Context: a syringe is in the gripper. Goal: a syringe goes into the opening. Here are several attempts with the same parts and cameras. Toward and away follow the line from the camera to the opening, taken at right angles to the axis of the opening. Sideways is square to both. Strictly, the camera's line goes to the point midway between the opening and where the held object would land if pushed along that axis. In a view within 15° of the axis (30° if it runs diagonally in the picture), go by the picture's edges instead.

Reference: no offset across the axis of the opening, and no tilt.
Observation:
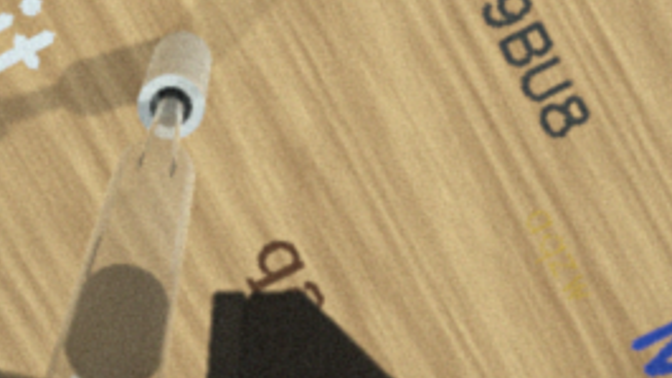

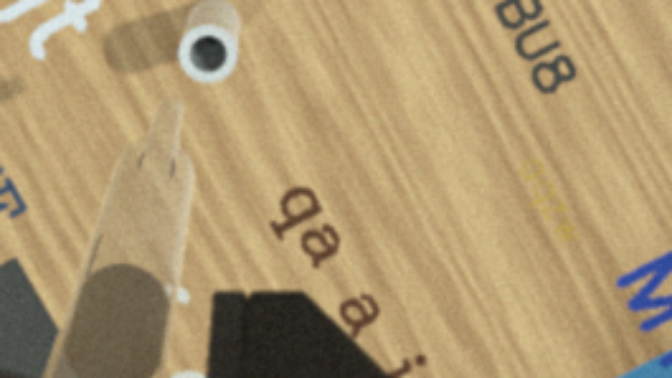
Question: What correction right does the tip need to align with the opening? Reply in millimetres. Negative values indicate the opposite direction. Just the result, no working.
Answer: 4.0
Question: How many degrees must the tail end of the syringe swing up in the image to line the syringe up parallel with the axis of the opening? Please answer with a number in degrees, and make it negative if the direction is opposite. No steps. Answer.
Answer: 2
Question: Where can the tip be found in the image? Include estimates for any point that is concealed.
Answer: (170, 109)
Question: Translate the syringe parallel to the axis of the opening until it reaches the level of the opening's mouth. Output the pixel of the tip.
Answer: (181, 66)

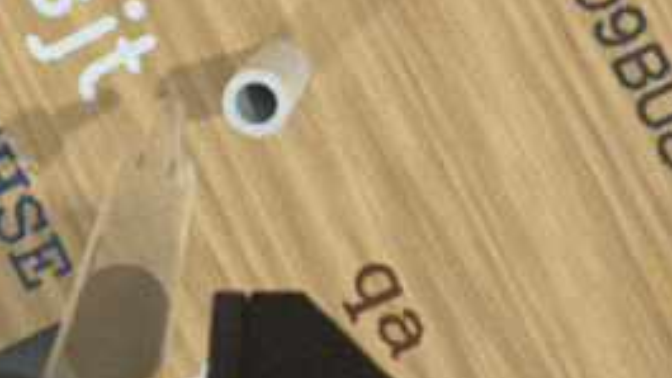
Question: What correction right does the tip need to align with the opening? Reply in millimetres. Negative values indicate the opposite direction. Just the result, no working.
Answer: 11.2
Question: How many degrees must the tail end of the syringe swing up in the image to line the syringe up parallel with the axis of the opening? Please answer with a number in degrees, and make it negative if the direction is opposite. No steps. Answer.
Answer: 5
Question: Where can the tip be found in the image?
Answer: (170, 109)
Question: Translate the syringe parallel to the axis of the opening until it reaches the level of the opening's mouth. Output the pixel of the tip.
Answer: (173, 106)

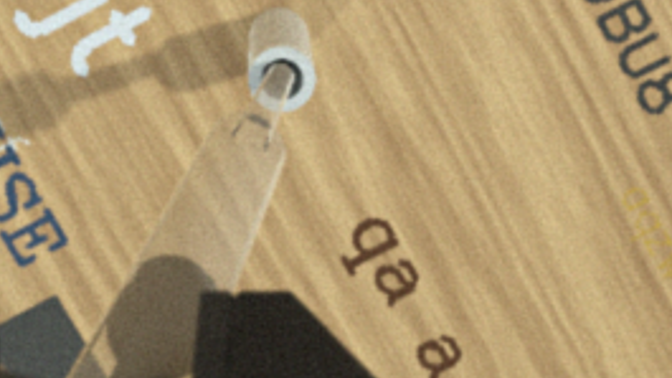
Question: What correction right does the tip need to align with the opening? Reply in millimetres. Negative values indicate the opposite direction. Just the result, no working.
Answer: 0.1
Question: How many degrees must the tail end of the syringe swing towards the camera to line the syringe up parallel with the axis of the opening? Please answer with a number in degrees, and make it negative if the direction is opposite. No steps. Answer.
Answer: 4
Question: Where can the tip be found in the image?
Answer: (280, 75)
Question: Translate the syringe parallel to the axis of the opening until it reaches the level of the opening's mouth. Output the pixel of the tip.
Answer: (280, 70)

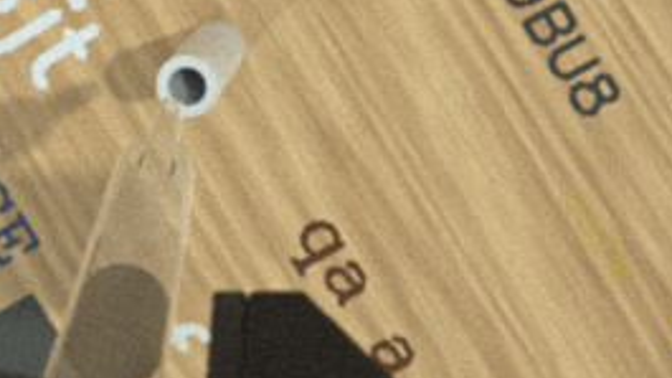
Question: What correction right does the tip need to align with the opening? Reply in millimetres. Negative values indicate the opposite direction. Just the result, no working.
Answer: -0.3
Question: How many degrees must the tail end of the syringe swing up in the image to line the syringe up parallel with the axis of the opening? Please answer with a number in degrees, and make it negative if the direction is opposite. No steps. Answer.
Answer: 1
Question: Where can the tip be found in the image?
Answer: (170, 109)
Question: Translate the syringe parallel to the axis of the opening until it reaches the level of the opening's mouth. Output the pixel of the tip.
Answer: (189, 85)

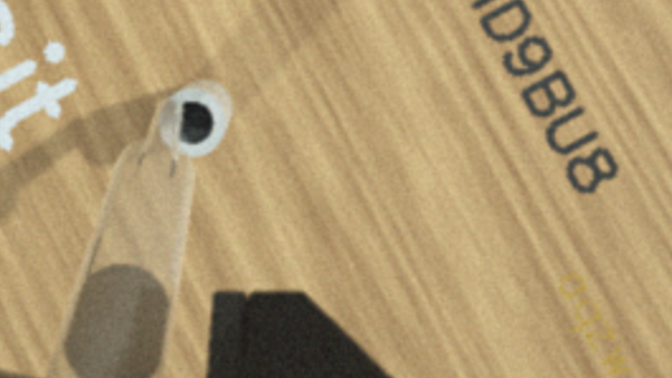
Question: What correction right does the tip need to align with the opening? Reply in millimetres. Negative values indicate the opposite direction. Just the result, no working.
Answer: 2.9
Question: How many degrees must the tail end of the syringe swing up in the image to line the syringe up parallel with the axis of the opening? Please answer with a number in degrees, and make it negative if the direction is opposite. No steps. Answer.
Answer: 13
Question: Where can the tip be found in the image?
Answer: (170, 109)
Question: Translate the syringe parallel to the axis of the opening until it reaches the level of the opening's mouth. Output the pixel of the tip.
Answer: (170, 109)

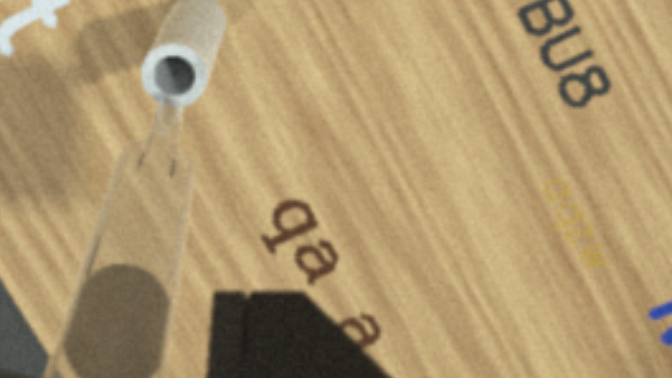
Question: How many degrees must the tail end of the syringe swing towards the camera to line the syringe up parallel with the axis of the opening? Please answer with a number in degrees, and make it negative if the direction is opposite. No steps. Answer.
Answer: -6
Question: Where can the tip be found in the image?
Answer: (170, 109)
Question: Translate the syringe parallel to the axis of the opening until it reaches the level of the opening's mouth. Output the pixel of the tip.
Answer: (173, 101)
